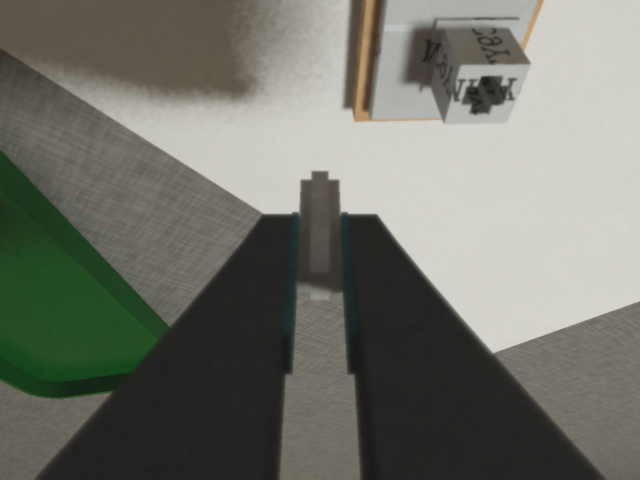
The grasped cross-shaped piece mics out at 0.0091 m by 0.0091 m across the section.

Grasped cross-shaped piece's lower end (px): (319, 185)
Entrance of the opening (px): (485, 95)
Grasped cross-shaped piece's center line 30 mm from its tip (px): (319, 286)
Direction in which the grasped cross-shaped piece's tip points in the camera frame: [0.00, -0.74, 0.67]
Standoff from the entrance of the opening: 12 mm
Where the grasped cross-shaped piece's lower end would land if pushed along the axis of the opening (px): (317, 153)
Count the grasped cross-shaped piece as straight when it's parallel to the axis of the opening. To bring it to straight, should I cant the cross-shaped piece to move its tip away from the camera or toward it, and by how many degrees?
Tip toward the camera, 4.7°
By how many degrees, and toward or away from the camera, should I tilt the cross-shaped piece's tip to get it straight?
4.7 degrees, toward the camera.
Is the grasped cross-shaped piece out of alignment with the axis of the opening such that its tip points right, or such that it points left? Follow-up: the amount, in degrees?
Right, 2.3°
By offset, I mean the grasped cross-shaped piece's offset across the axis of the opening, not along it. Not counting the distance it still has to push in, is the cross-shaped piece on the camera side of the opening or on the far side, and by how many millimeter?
On the far side, 2 mm.
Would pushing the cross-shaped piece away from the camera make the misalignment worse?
Yes
